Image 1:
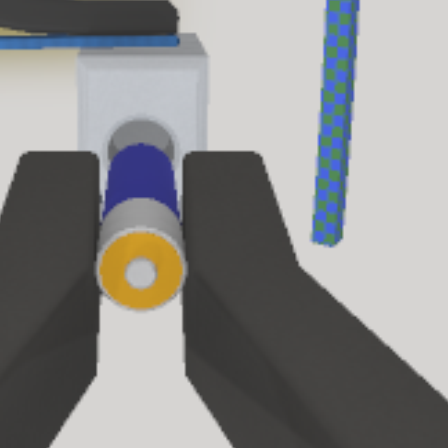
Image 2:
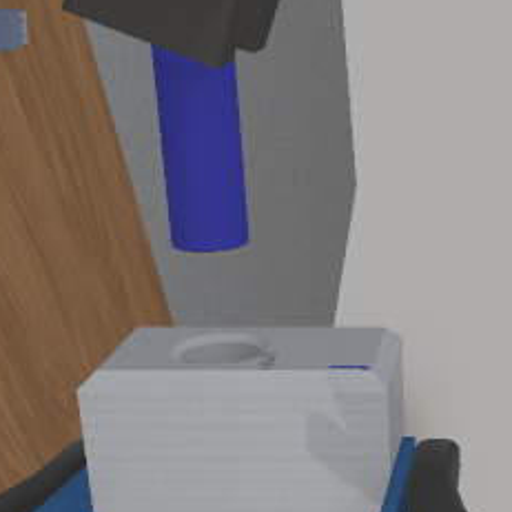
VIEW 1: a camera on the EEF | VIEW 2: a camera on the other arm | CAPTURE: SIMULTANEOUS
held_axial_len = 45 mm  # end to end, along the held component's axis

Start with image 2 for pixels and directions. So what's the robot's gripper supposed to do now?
It's lined up and straight, so guide it straight in.
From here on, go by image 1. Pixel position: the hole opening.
(141, 152)
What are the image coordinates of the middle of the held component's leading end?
(141, 174)
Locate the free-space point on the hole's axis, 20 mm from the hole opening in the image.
(141, 182)
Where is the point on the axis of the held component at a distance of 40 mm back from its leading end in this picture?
(141, 259)
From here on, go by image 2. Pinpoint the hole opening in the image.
(220, 348)
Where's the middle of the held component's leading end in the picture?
(210, 244)
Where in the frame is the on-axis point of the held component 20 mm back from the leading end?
(197, 97)
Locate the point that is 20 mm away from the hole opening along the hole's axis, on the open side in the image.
(207, 210)
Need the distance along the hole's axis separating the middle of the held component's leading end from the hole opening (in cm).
1.5 cm
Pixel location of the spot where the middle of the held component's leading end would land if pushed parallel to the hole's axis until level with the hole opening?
(220, 348)
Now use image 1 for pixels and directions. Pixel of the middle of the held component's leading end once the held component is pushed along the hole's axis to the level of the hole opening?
(141, 152)
